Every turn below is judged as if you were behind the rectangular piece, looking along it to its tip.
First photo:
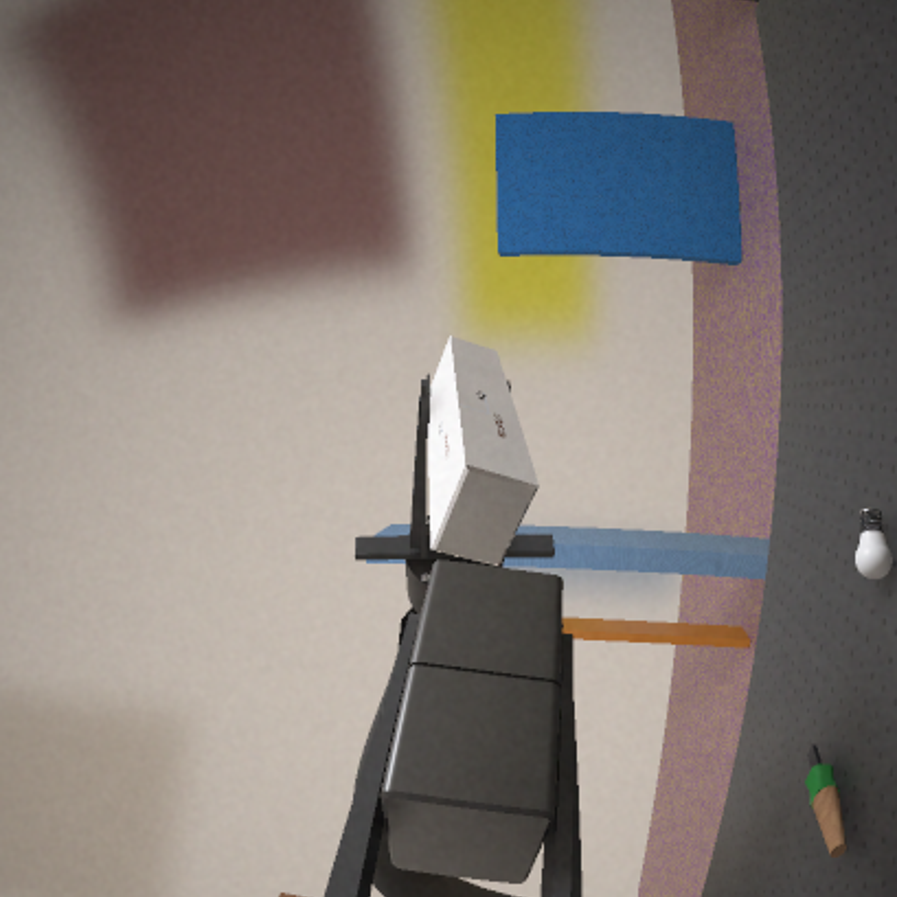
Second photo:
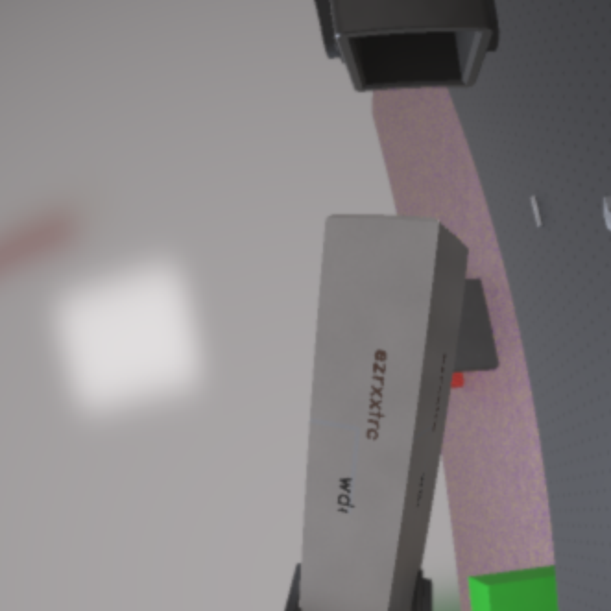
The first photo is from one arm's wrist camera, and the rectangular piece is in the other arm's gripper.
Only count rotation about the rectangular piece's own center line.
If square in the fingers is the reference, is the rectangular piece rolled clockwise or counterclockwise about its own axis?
counterclockwise
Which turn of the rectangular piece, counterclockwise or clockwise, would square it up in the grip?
clockwise
